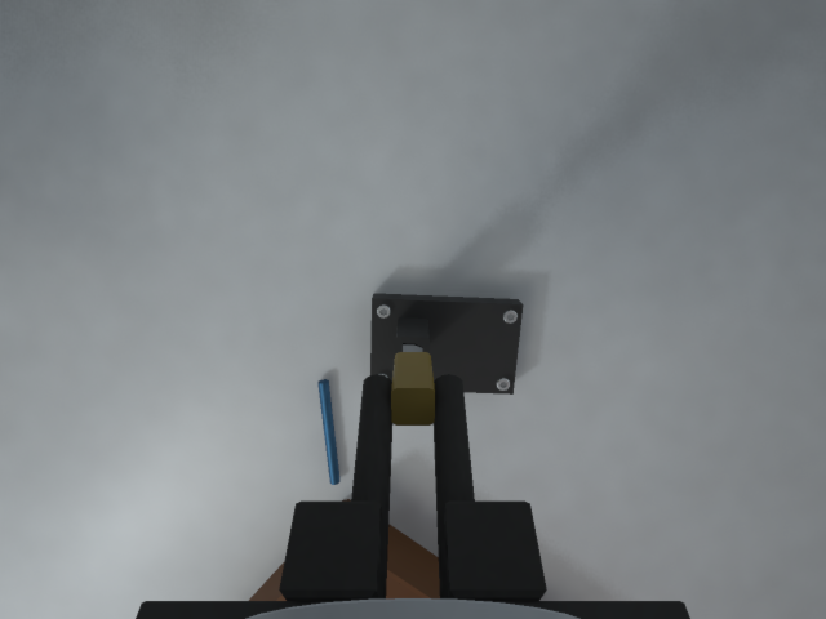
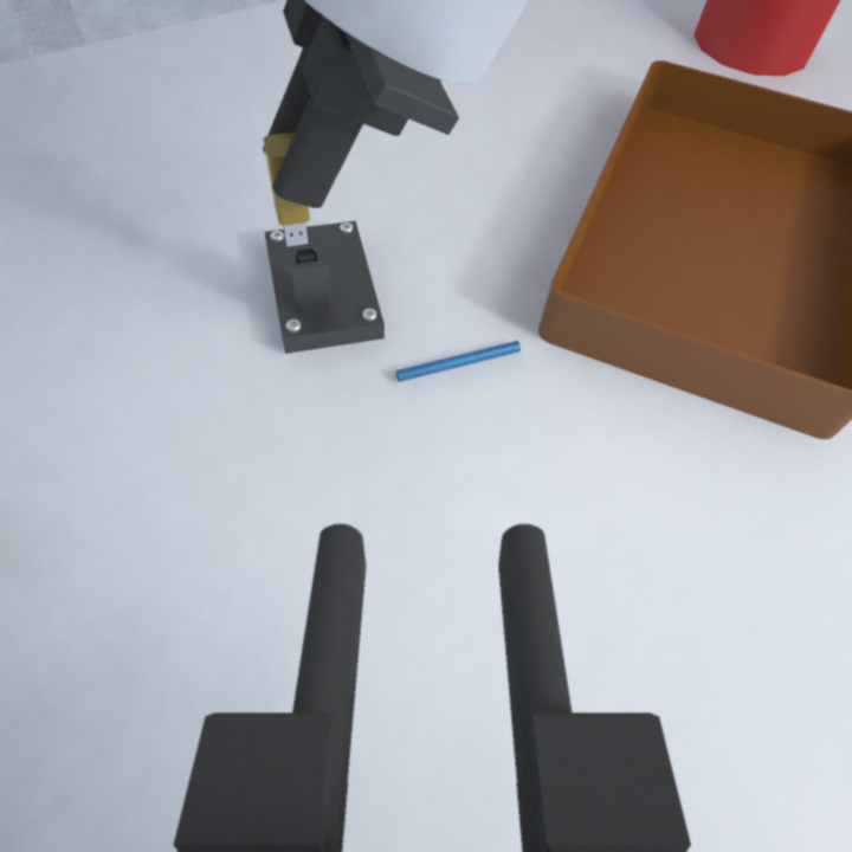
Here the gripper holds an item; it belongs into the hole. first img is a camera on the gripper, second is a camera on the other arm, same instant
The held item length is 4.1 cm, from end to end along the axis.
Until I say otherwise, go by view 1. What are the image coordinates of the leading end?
[412, 355]
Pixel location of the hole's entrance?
[412, 353]
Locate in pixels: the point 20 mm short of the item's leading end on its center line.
[412, 377]
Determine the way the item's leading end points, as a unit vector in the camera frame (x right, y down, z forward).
[0.00, -0.26, 0.97]
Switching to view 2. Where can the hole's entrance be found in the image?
[306, 255]
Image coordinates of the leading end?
[296, 239]
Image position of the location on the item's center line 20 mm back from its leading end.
[289, 196]
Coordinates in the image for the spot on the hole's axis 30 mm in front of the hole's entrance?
[297, 193]
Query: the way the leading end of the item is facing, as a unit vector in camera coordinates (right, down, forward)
[-0.06, 0.54, 0.84]
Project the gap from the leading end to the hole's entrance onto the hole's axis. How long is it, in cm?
0.9 cm
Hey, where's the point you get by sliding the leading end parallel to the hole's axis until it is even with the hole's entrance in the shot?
[298, 256]
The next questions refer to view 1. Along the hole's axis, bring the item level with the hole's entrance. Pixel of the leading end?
[412, 346]
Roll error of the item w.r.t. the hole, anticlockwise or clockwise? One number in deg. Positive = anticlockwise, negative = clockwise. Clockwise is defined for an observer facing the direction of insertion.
2
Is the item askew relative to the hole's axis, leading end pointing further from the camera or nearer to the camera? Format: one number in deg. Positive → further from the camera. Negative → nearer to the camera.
0
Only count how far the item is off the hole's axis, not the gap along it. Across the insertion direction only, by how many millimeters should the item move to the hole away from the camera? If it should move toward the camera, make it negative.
+3 mm
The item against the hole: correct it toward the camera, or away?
away
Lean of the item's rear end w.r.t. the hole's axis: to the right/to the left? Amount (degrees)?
0 degrees
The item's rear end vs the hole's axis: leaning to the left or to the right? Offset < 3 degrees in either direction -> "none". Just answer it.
none
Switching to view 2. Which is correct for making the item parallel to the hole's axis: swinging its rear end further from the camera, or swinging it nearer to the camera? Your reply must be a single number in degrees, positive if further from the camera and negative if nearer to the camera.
0
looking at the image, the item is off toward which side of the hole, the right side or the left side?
the left side
